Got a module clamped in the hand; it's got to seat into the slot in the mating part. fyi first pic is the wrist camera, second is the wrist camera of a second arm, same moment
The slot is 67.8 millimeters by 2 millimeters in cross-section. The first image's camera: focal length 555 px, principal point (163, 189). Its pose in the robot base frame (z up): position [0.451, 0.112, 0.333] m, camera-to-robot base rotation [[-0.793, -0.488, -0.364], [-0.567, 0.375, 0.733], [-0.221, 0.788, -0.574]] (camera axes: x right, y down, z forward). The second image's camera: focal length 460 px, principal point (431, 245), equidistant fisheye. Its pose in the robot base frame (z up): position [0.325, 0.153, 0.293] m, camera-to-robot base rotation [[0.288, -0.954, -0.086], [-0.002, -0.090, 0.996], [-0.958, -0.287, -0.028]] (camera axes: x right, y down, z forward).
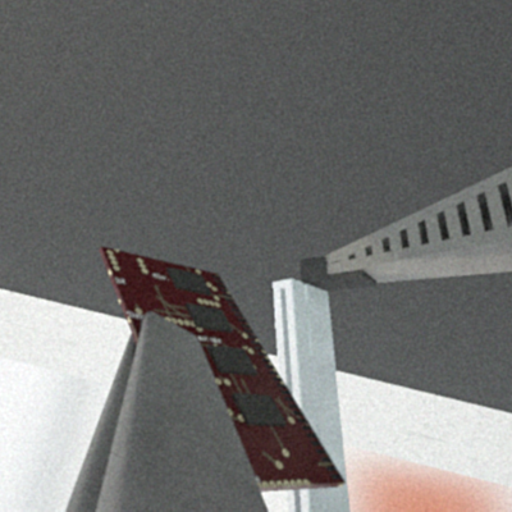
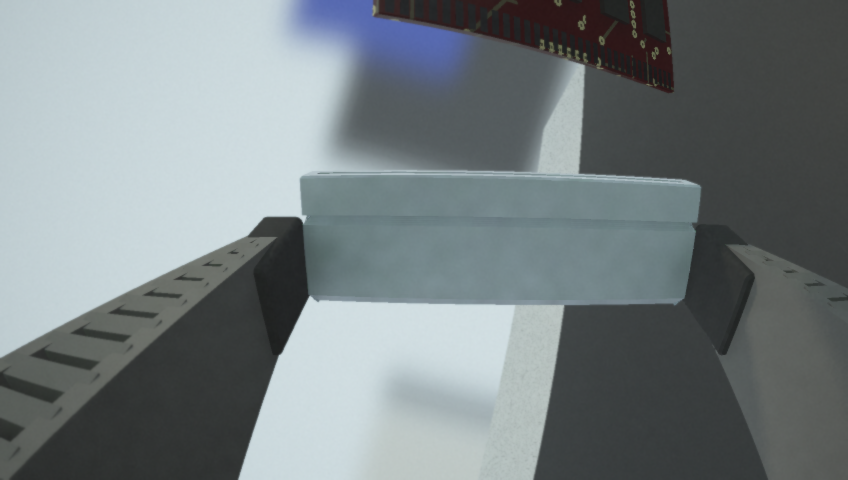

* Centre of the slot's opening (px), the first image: (290, 402)
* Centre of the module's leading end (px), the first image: (269, 362)
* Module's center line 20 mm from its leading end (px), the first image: (213, 355)
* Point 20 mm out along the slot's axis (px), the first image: (249, 398)
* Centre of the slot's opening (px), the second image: (508, 173)
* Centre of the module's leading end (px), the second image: (570, 59)
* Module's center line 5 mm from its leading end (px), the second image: (569, 30)
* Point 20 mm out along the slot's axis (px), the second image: (510, 59)
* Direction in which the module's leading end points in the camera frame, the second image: [0.00, 0.99, 0.15]
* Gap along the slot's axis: 19.7 mm
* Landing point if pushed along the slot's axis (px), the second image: (566, 181)
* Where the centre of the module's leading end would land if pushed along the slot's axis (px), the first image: (308, 369)
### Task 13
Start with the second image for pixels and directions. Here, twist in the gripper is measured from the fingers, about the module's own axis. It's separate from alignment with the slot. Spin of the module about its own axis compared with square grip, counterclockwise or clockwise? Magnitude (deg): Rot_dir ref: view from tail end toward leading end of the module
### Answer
0°
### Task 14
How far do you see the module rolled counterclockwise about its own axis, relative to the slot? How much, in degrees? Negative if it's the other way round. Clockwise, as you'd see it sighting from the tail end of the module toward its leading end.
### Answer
35
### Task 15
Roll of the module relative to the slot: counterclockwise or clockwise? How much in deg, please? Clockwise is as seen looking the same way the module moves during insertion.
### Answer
Counterclockwise, 35°
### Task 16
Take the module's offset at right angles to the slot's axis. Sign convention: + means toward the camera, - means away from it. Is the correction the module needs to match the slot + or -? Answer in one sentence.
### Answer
The correction is -.
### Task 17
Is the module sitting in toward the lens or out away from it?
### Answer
in
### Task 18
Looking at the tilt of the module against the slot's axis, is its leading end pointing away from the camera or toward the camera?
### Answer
Toward
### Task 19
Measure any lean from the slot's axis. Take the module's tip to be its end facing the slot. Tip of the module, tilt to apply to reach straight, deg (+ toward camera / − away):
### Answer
-8°
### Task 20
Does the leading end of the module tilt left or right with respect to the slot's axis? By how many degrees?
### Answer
Right, 2°
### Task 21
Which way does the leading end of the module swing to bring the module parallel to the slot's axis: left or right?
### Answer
Left
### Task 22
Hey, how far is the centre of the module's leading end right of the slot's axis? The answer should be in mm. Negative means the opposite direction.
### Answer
9.9
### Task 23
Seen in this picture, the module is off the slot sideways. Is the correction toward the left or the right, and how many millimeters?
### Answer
Toward the left, 9.9 mm
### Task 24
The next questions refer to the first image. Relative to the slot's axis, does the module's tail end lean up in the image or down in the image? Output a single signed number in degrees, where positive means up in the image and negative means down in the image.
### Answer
-2
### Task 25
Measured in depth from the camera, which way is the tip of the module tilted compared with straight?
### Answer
Toward the camera
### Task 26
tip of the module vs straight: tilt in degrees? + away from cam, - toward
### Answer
-8°
